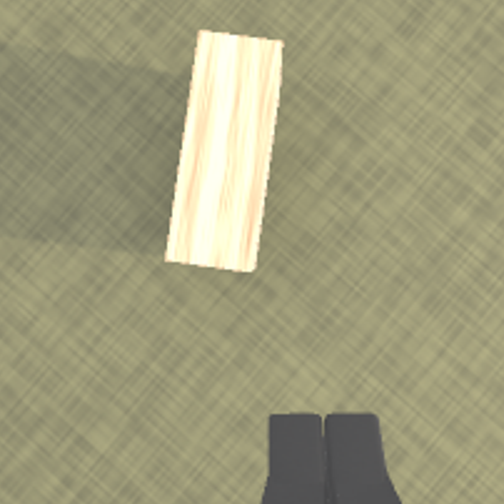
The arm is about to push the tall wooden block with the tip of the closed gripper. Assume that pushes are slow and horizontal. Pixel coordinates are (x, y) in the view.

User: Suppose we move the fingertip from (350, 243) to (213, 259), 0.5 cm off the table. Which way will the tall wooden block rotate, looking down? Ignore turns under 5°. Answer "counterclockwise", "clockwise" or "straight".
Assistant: clockwise
